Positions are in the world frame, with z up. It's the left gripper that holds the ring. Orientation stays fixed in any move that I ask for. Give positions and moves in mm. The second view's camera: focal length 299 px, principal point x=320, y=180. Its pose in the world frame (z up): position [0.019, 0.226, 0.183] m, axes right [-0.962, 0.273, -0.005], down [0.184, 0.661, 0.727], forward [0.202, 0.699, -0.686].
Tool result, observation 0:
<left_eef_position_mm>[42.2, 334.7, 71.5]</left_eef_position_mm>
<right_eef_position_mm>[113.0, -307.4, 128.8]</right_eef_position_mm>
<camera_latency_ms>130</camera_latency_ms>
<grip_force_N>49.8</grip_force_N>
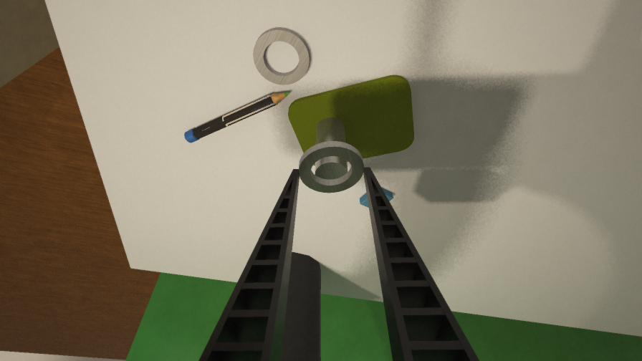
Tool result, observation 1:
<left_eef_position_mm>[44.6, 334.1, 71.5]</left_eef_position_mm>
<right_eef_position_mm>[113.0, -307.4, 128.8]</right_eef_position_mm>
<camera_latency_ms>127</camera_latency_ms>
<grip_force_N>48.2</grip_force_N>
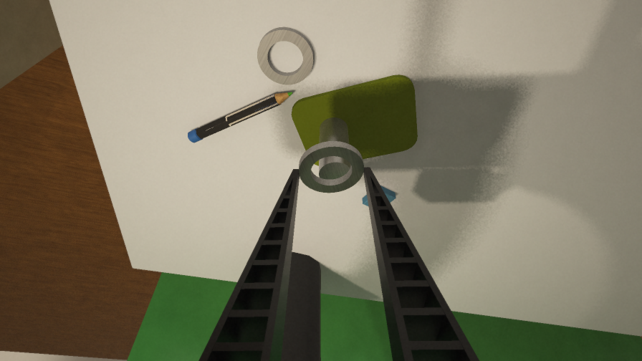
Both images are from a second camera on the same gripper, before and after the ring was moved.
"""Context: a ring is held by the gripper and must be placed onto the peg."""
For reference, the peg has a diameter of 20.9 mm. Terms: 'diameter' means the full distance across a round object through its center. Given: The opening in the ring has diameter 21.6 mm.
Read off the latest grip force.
48.2 N
